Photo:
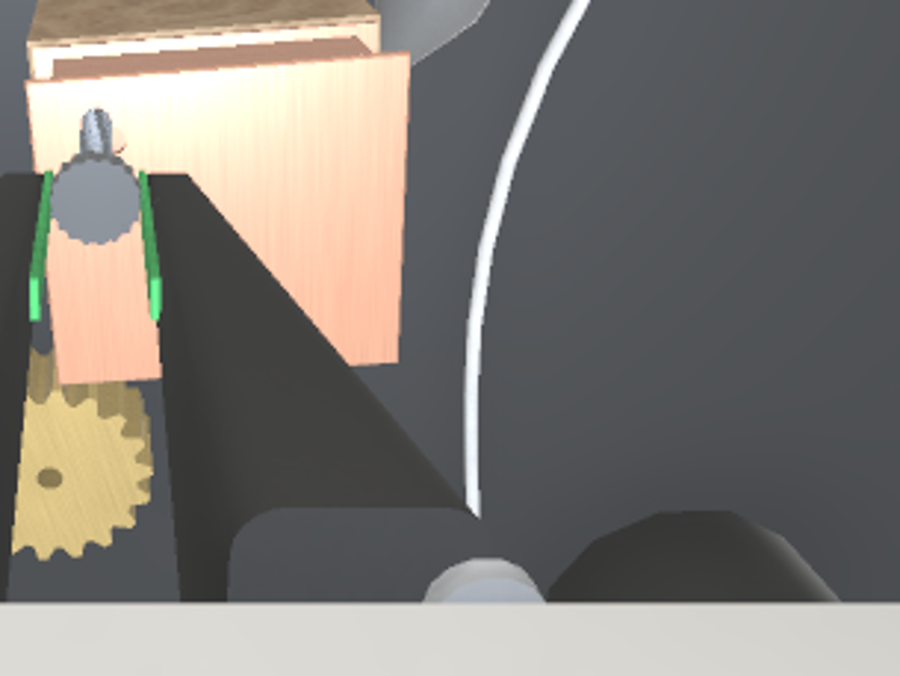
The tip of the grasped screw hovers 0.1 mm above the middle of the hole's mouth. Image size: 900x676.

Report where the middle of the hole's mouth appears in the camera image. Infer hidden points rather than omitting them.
(109, 141)
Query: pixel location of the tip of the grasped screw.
(96, 122)
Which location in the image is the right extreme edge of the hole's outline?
(126, 141)
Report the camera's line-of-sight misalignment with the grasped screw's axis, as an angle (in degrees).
18
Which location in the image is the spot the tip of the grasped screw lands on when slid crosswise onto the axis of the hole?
(109, 141)
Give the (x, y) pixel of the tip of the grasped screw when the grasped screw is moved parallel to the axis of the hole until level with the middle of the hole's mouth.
(96, 121)
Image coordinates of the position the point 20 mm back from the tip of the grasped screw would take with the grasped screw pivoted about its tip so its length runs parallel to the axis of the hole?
(95, 167)
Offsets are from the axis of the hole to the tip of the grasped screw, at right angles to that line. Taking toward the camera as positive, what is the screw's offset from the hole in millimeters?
3.3 mm
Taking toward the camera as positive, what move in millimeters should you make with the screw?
-3.3 mm
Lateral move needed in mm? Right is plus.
2.1 mm
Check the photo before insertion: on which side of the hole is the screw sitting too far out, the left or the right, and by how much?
The left, 2.1 mm
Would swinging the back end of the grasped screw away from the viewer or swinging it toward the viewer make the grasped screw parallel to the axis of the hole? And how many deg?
0 degrees
